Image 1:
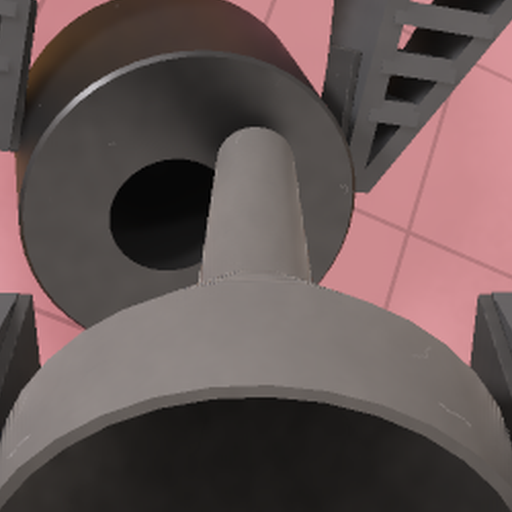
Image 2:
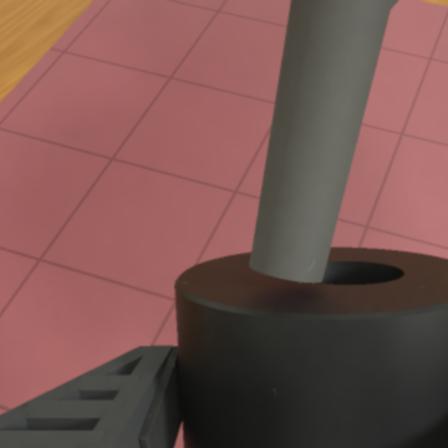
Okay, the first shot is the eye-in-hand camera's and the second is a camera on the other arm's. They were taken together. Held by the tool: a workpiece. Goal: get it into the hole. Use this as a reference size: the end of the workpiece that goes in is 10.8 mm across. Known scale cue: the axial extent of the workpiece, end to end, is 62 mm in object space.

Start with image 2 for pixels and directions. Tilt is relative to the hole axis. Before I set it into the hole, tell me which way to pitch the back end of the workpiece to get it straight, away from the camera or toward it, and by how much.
Toward the camera by 3°
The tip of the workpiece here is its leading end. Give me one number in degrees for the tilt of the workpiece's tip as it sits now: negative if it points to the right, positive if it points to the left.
+12°
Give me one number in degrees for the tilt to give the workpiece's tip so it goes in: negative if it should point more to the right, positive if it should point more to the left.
-12°
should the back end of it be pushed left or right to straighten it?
left
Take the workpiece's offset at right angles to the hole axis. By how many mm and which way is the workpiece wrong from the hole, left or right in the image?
8 mm left
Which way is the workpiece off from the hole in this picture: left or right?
left
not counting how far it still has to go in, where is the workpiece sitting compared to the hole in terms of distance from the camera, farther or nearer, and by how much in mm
nearer, 9 mm
